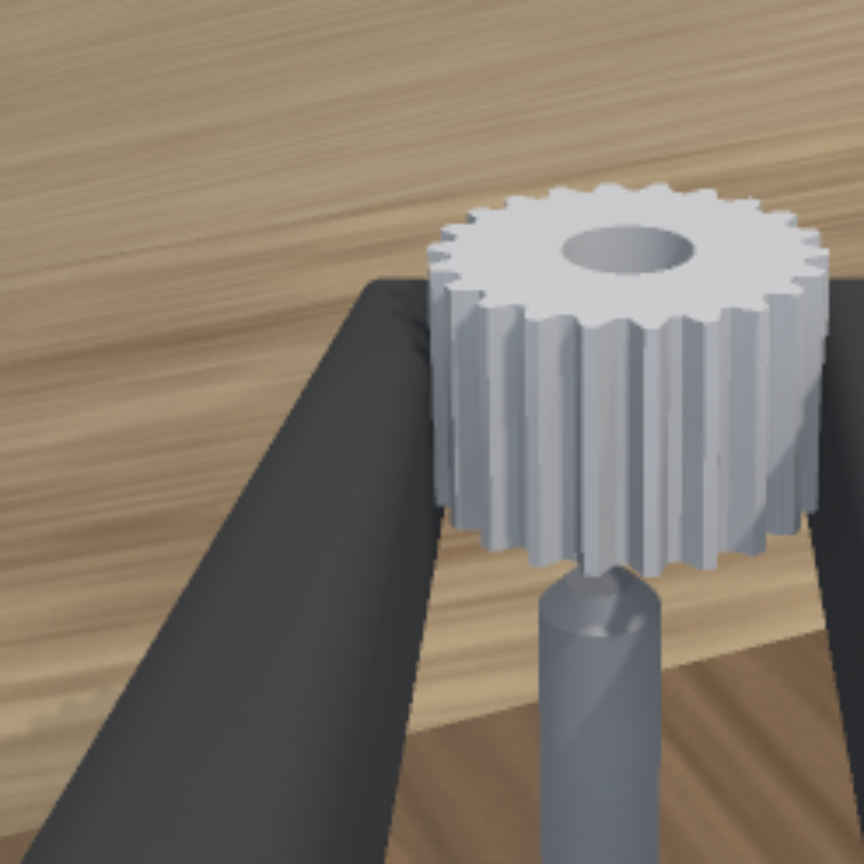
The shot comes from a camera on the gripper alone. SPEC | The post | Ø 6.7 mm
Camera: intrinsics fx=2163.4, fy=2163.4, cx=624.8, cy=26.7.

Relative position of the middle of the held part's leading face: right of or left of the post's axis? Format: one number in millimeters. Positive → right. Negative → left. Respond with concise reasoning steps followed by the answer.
Leading end at (628, 479), post at (599, 579)
Gap along the axis ≈ 6.0 mm
Pushed straight on, it lands at (628, 579)
Its miss has a component of 28.5 px right
Scale that way ≈ 18.43 px/mm
Offset = 28.5 / 18.43 = 1.5 mm
Final answer: 1.5
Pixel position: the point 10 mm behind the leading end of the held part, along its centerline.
(628, 305)
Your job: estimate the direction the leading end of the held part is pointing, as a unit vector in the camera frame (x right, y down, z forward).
[0.00, 0.97, 0.26]
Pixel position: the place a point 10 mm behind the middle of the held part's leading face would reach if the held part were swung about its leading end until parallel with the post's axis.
(628, 305)
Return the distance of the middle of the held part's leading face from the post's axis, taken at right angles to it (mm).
1.5 mm
